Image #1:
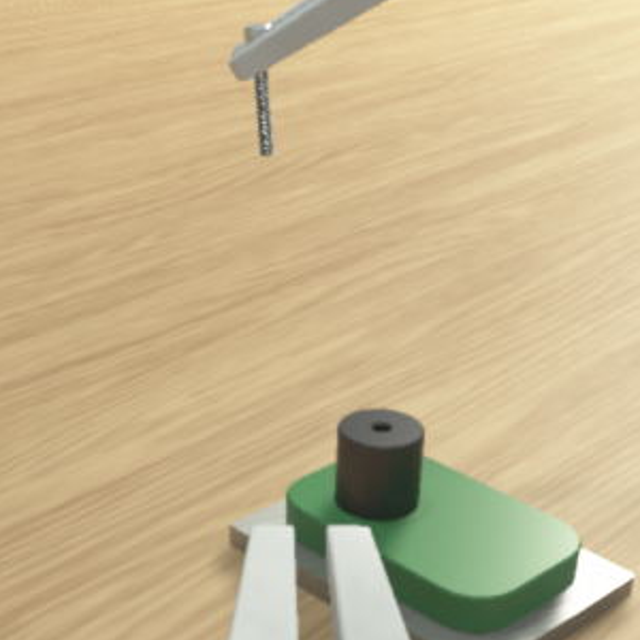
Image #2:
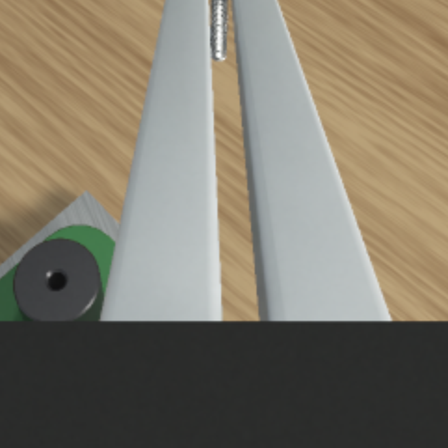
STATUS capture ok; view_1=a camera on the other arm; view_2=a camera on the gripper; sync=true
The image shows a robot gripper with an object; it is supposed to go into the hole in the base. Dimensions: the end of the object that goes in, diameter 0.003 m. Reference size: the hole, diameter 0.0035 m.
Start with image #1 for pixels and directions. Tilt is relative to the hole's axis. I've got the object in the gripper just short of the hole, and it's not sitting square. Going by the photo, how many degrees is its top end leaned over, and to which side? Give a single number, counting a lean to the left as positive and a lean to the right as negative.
5.3°
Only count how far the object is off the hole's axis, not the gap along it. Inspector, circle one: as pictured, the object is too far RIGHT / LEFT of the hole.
Left
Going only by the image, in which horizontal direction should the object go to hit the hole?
Rightward
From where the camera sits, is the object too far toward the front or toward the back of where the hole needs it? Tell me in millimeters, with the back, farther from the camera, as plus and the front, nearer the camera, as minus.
+30.8 mm
